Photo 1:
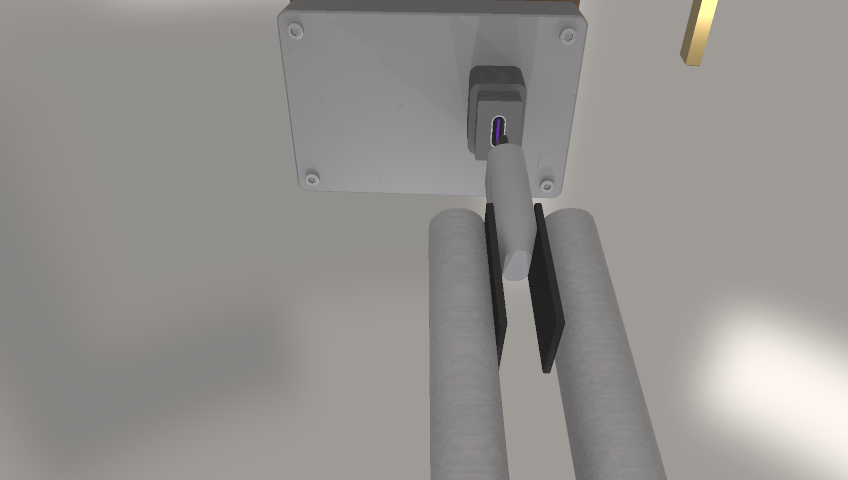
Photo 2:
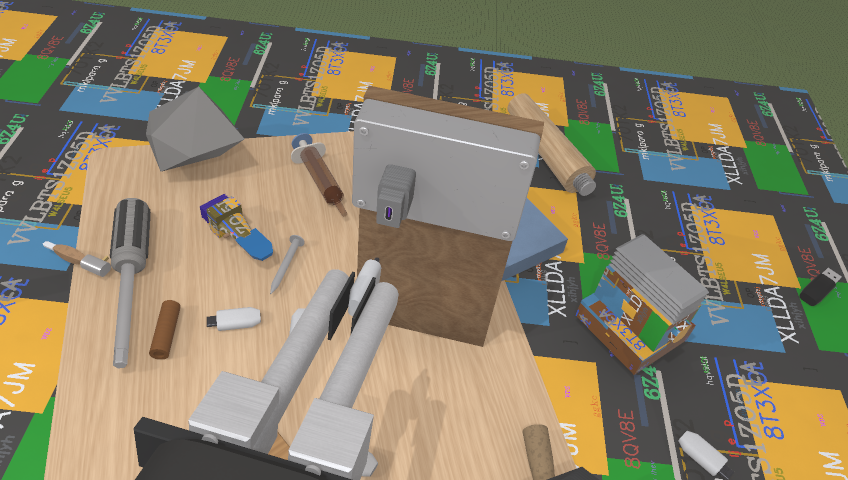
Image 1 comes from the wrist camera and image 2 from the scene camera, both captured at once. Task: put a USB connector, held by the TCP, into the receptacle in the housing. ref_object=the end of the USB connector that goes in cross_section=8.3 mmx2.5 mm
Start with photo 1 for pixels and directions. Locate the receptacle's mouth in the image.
(498, 131)
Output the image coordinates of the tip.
(501, 148)
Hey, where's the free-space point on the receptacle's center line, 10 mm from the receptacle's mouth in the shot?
(500, 147)
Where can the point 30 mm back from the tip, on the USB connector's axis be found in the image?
(514, 245)
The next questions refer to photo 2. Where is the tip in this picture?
(376, 264)
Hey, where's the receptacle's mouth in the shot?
(388, 213)
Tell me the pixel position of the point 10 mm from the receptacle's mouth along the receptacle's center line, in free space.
(383, 227)
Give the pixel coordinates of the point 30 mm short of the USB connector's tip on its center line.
(357, 300)
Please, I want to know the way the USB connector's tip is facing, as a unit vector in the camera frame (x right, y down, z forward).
[0.22, -0.52, 0.83]
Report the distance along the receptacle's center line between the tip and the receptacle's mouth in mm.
27.1 mm
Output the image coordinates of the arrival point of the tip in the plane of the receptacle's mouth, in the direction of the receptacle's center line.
(390, 224)
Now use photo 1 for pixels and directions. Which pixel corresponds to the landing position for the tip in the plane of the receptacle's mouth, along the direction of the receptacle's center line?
(495, 105)
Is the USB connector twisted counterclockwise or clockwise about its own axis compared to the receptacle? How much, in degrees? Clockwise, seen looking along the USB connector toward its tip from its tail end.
0°
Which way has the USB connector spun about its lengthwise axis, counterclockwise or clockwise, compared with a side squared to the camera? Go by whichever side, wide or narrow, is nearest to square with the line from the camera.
Clockwise
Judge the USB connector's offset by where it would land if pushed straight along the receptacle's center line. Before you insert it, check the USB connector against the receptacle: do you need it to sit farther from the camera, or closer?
Farther
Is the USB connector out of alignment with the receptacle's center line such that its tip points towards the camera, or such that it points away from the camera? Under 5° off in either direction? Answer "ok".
Towards
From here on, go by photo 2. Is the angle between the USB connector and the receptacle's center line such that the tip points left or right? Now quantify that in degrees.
Right, 5°
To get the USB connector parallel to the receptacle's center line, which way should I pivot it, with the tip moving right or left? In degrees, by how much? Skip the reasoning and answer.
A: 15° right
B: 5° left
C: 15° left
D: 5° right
B
